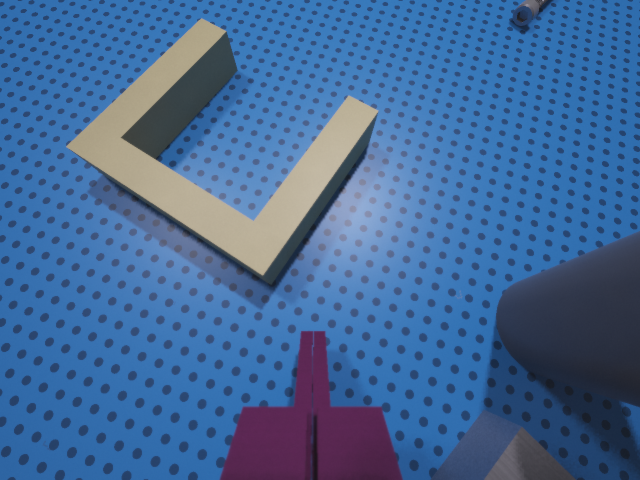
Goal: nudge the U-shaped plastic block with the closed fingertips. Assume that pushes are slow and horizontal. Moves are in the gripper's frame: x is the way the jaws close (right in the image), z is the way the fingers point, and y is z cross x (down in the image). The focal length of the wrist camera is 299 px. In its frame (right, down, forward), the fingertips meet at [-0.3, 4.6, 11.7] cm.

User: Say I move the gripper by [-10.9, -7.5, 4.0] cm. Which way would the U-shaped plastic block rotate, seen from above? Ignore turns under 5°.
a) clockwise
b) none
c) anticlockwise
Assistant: b

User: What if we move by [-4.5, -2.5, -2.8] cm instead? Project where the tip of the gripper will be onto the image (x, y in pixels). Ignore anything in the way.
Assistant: [154, 331]

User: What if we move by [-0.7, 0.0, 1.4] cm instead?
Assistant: [296, 338]
